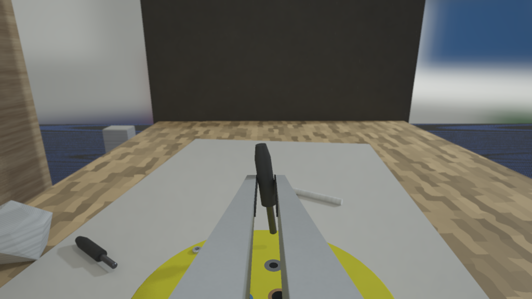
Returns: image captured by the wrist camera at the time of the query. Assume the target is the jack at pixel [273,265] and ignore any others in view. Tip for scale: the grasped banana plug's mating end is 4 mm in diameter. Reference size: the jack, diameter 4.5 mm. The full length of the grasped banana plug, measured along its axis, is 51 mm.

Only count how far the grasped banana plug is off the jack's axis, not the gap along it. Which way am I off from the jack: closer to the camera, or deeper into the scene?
Deeper into the scene.
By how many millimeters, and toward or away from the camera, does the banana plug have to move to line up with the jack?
16.1 mm toward the camera.
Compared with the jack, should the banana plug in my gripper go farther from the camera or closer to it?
It should go closer to the camera.
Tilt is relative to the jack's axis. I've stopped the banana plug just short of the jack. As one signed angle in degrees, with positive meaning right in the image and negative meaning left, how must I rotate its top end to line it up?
7.6°
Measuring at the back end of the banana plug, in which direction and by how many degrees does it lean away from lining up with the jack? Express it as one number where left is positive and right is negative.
+7.6°
